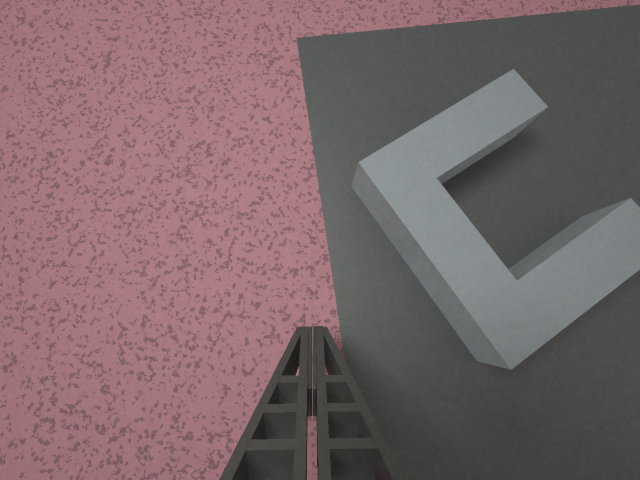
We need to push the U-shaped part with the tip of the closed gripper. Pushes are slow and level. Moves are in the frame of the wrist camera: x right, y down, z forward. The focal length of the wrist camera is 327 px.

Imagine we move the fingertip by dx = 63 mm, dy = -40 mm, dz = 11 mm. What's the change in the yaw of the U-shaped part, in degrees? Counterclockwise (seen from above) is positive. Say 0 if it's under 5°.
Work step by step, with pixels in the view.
The push goes from (312, 339) to (451, 242).
In the view, it goes mostly right.
The center of mass is at (483, 220).
The push's line passes through the center of mass.
Pushing right, through the center of mass, slides it with almost no turn.
Answer: 0
